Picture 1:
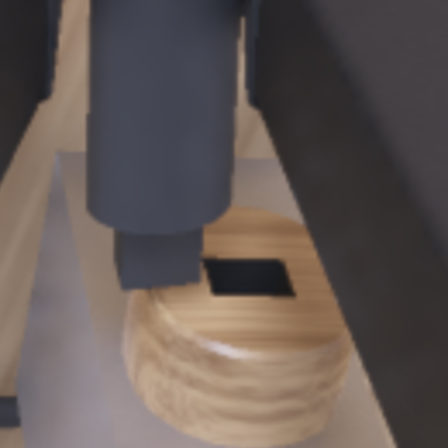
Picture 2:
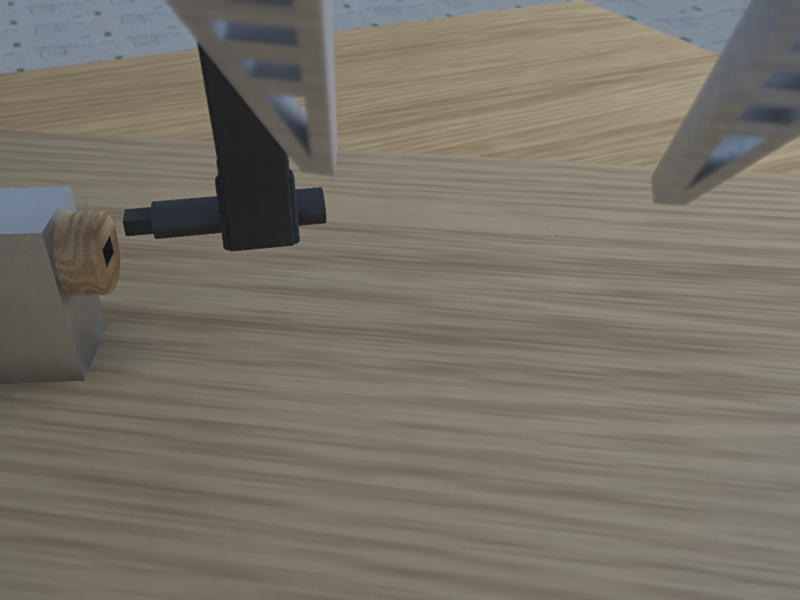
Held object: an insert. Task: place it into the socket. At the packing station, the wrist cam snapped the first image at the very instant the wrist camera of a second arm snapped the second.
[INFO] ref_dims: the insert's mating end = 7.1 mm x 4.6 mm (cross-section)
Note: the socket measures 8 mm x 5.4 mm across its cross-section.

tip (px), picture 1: (156, 271)
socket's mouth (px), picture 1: (248, 277)
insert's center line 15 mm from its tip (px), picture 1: (161, 129)
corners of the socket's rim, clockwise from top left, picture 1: (200, 257), (283, 259), (296, 297), (212, 295)
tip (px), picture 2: (125, 222)
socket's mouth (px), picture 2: (108, 251)
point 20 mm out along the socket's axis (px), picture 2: (185, 248)
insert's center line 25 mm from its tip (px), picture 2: (219, 214)
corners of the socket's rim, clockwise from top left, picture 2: (109, 234), (113, 252), (106, 267), (102, 250)
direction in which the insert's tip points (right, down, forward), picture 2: [-0.98, 0.11, -0.16]
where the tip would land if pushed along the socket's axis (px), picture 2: (114, 223)
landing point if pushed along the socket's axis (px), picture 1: (151, 297)
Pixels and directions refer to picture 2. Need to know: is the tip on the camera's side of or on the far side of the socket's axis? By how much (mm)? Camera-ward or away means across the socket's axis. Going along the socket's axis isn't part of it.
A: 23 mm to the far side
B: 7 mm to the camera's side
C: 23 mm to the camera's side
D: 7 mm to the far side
D
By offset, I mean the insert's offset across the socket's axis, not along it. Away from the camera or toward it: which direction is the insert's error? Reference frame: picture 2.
Away from the camera.
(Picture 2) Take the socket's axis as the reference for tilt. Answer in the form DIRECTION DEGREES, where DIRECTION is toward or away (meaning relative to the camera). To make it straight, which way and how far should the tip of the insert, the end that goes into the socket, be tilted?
away 7
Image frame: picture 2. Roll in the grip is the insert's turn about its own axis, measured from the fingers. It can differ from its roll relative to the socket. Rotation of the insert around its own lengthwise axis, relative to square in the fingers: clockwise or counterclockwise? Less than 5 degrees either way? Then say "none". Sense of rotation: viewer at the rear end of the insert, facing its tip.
counterclockwise
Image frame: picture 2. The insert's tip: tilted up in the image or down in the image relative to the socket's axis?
down
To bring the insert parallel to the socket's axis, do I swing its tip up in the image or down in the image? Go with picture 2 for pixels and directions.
up
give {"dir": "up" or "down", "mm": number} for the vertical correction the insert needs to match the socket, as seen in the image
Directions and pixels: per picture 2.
{"dir": "down", "mm": 7}
